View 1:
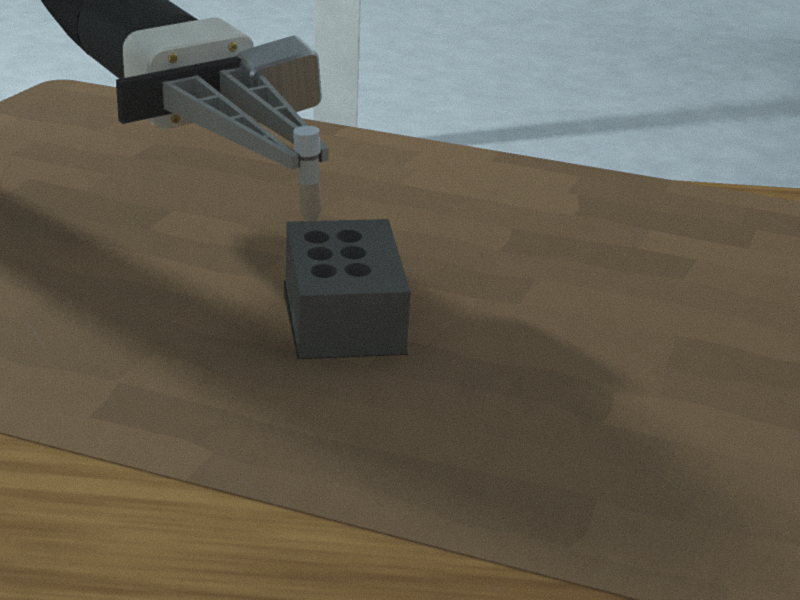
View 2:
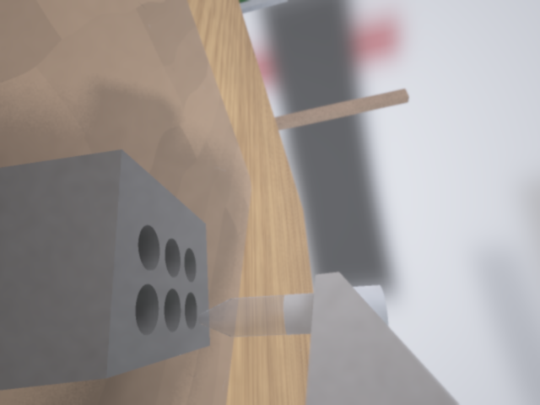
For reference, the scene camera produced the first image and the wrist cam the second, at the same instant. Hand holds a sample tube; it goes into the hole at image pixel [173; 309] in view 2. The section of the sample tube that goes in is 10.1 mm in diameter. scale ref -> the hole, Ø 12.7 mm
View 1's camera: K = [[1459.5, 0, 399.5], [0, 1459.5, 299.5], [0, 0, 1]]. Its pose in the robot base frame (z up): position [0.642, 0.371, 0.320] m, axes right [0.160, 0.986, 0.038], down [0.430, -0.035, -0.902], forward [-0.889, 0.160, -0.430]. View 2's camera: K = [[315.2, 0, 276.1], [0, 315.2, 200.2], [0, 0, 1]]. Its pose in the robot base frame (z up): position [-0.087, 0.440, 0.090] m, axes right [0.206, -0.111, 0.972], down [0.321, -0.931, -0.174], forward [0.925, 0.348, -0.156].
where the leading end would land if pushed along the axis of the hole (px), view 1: (310, 246)
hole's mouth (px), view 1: (320, 253)
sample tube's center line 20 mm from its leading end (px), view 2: (271, 315)
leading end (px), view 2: (200, 318)
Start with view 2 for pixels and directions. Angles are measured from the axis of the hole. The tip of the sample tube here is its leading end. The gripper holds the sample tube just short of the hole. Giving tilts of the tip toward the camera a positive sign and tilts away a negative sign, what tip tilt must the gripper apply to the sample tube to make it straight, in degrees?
+4°
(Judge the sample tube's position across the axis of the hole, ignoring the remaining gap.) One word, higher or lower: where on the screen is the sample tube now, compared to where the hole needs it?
lower
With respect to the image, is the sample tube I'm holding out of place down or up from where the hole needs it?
down
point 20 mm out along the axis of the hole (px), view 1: (321, 216)
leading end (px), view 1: (311, 227)
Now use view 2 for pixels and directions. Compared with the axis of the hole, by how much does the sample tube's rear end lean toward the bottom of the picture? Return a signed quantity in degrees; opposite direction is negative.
+3
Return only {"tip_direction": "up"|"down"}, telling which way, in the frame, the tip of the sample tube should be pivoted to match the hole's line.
{"tip_direction": "down"}
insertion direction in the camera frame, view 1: [-0.06, 0.85, 0.53]
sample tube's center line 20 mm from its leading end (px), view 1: (309, 188)
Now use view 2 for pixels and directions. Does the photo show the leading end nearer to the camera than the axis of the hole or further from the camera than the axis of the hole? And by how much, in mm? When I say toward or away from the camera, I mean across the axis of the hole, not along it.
nearer, 7 mm
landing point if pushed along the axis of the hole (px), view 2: (163, 323)
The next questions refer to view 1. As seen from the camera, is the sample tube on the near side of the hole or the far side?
far
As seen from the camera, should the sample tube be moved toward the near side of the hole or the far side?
near
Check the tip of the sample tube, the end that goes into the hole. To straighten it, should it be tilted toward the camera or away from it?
Away from it
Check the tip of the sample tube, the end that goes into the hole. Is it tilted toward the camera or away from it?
Toward the camera
